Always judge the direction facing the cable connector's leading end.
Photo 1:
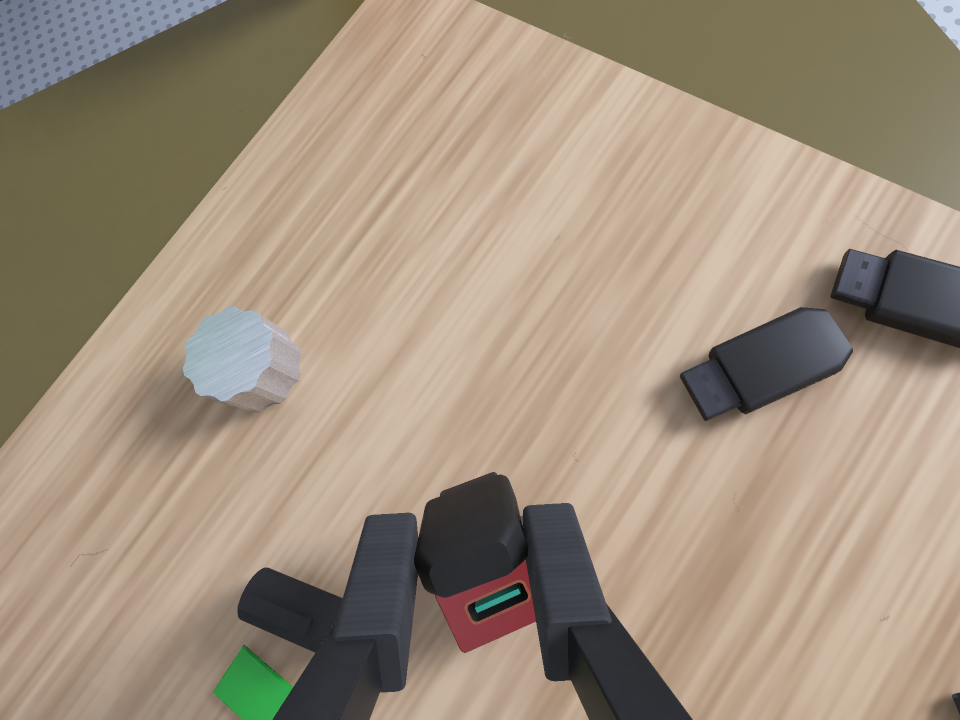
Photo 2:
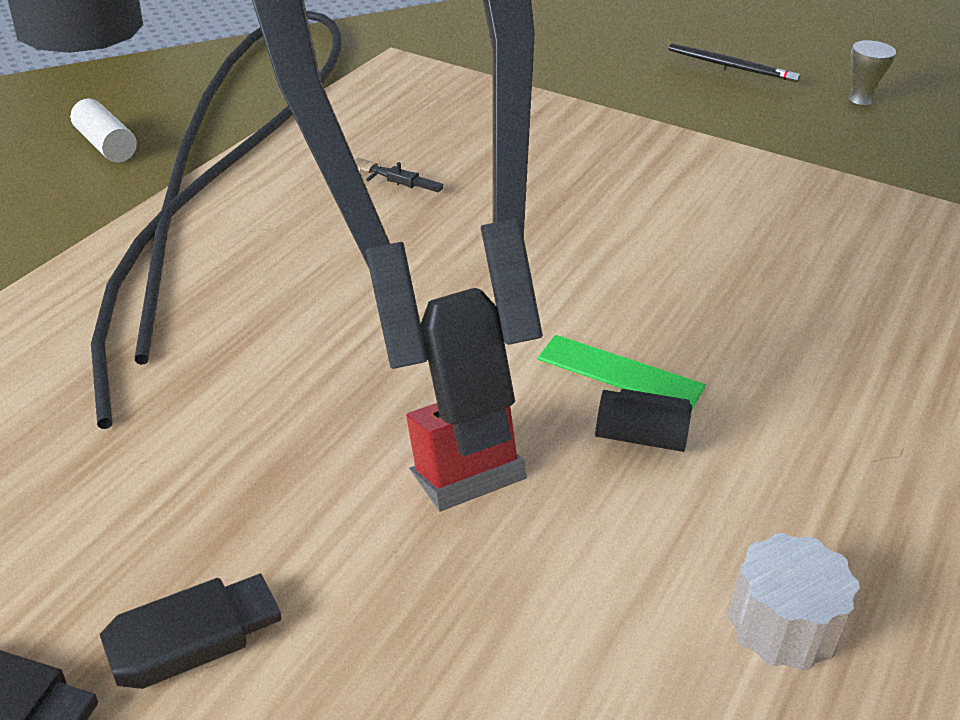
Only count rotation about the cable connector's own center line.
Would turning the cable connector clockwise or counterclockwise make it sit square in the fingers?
counterclockwise
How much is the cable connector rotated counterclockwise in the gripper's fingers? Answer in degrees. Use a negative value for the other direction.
-18
